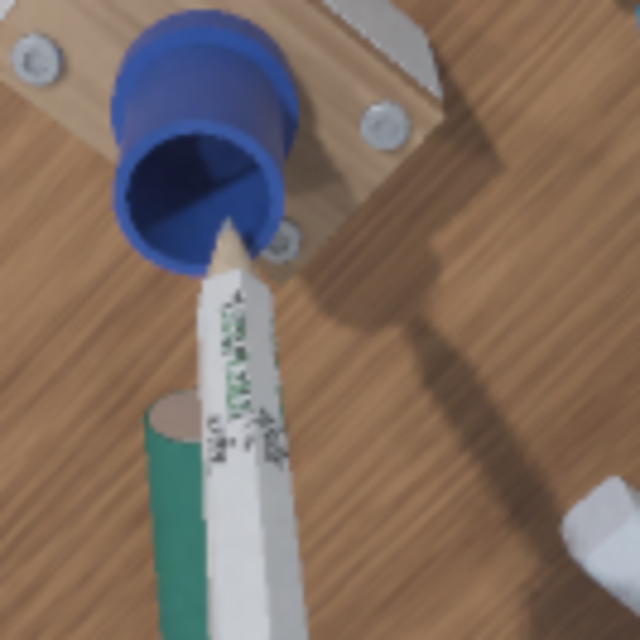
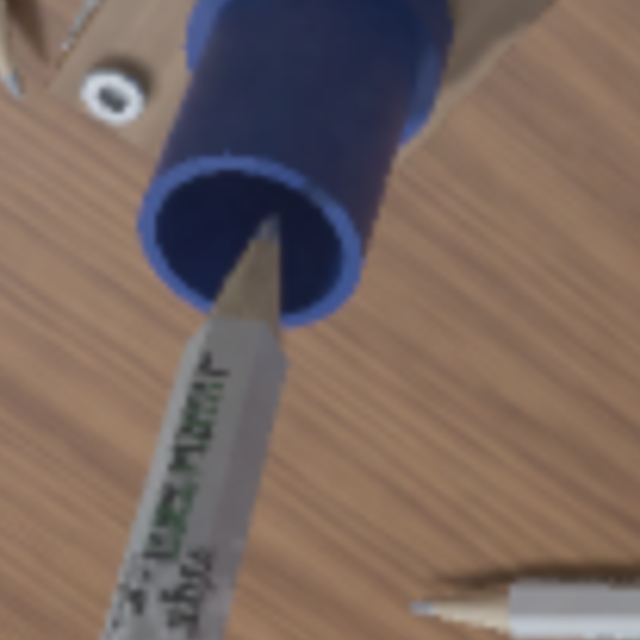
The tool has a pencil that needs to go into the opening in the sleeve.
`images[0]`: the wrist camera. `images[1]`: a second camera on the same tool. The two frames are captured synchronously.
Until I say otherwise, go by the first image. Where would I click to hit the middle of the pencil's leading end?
(227, 222)
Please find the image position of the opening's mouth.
(198, 200)
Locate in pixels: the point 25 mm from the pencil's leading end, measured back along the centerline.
(237, 354)
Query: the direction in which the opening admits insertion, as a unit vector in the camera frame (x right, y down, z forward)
[-0.01, -0.57, 0.82]
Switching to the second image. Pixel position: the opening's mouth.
(248, 246)
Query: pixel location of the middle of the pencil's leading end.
(272, 219)
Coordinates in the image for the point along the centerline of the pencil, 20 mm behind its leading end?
(226, 393)
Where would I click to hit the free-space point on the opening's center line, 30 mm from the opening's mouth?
(151, 529)
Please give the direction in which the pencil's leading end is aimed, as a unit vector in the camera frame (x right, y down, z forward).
[0.22, -0.76, 0.61]
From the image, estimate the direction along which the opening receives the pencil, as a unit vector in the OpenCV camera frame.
[0.28, -0.79, 0.55]
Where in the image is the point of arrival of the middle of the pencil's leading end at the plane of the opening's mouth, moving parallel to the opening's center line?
(272, 217)
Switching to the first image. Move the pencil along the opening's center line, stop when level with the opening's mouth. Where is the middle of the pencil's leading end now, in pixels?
(227, 221)
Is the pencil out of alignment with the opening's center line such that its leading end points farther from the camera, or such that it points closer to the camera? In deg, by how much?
4° closer
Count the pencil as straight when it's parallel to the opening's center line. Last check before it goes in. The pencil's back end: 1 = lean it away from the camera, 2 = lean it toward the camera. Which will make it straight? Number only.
2
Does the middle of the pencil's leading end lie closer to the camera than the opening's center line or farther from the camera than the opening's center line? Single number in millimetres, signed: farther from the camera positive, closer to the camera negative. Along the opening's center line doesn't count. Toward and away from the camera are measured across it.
2.3
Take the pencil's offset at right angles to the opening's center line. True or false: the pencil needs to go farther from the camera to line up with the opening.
False
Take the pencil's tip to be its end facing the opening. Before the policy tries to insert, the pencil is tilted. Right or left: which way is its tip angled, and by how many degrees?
Left, 3 degrees
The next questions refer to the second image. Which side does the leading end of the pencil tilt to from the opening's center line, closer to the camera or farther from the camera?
Farther
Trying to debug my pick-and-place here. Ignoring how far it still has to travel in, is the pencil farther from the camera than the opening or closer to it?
Closer
